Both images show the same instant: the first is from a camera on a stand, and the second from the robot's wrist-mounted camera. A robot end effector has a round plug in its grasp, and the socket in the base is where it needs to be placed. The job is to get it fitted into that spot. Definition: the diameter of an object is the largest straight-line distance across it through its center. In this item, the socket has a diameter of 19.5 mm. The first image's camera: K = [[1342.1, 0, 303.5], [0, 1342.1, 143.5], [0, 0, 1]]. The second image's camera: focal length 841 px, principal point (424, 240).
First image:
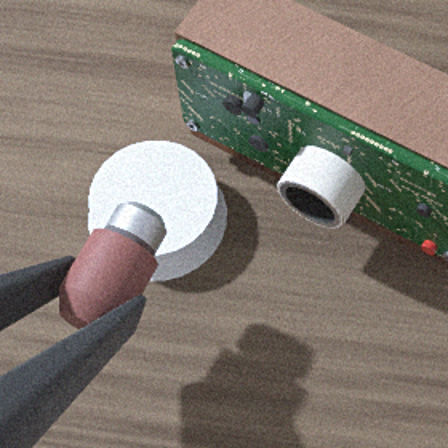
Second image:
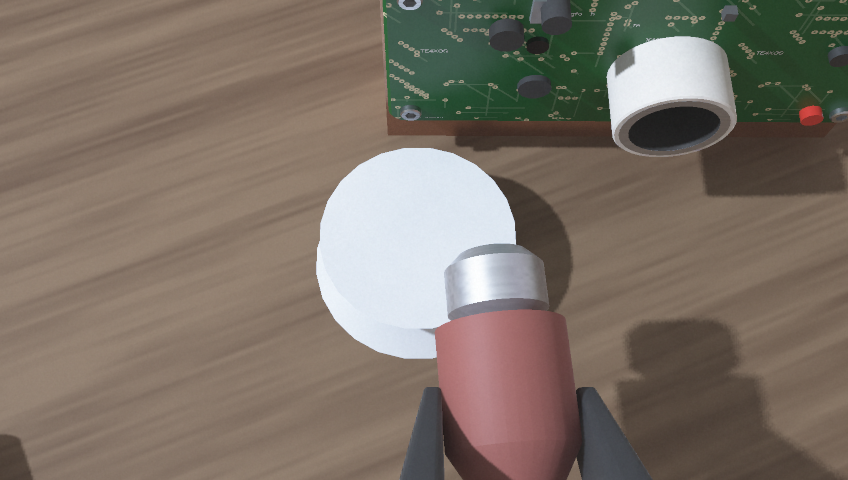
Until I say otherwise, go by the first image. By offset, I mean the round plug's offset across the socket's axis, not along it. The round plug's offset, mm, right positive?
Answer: -44 mm
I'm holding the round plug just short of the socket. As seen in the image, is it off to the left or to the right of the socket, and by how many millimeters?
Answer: To the left, 44 mm
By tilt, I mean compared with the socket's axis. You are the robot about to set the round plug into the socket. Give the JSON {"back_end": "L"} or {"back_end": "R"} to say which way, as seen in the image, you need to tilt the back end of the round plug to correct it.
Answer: {"back_end": "L"}
